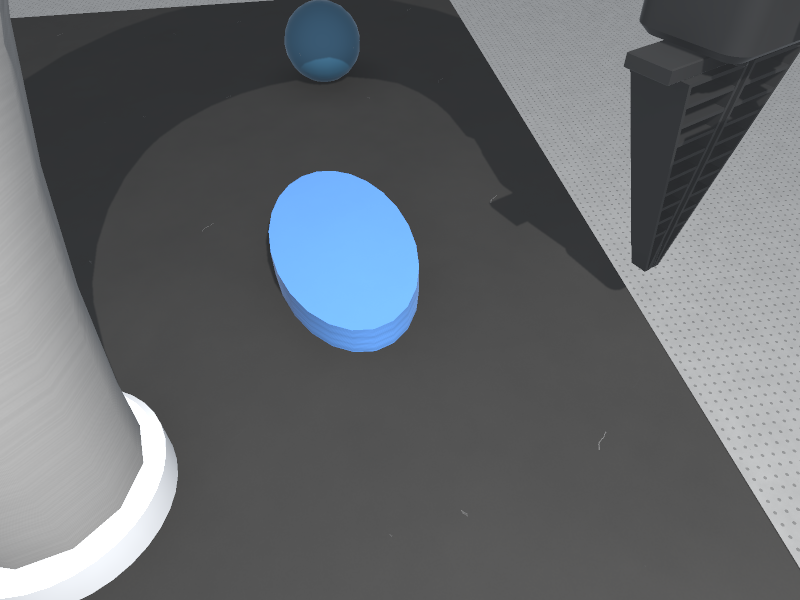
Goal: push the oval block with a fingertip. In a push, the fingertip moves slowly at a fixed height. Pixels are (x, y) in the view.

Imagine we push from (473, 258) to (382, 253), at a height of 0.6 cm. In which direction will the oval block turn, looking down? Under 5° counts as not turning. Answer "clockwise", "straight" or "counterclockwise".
straight
